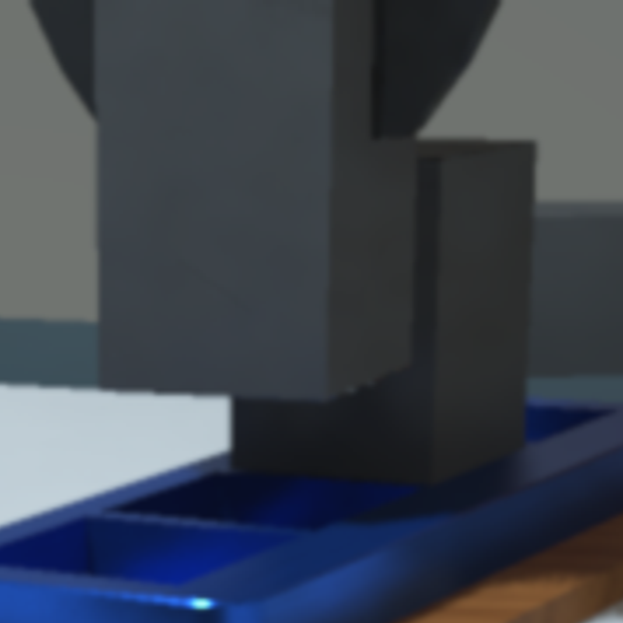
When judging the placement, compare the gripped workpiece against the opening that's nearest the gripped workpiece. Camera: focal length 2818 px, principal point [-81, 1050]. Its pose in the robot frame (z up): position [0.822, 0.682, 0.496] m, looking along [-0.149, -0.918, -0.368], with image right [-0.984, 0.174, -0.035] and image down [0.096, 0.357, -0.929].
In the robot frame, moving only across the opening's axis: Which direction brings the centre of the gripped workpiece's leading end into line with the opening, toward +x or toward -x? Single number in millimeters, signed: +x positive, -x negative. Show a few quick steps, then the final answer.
Move to the right ≈ 1.0 mm, along [-0.96, 0.28, 0.00]
Move away from the viewer ≈ 1.7 mm, along [-0.28, -0.96, 0.00]
x: 1.0 × -0.96 + 1.7 × -0.28 = -1.4 mm
Answer: -1.4
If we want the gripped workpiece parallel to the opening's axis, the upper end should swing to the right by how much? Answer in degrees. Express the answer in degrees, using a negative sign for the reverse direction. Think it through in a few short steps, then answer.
Lower end at [257, 379]
50 mm back along its center line: [260, 35]
If it were straight, that would be at [260, 35]
The difference has a component of 0.0 px to the left
At about 6.83 px/mm, that's 0.0 / 6.83 = 0.0 mm
Its upper end leans asin(0.0 / 50) = 0° that way
Answer: 0
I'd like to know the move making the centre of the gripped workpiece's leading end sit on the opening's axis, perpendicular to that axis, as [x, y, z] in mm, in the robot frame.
[-1.4, -1.3, 0.0]
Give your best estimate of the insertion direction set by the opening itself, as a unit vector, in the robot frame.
[0.00, 0.00, -1.00]
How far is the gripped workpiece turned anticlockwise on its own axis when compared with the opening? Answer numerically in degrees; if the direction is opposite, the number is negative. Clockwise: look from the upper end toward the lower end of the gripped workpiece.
6
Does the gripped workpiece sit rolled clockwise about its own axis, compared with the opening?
No
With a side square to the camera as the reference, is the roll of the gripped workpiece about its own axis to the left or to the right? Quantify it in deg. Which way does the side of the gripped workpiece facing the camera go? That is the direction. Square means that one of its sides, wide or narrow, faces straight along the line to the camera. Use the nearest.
22 deg left
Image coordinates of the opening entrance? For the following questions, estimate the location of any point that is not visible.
[262, 499]
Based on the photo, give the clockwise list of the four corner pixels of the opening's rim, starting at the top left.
[97, 511], [215, 471], [424, 488], [315, 531]
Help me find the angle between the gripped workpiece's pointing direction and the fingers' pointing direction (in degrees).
0
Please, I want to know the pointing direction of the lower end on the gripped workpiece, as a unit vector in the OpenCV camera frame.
[0.04, 0.93, 0.37]
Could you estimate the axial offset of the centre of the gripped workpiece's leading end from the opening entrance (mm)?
18.8
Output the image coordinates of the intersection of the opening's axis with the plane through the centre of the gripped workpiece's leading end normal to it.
[263, 377]
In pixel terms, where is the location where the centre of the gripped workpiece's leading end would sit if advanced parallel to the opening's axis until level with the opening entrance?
[256, 501]
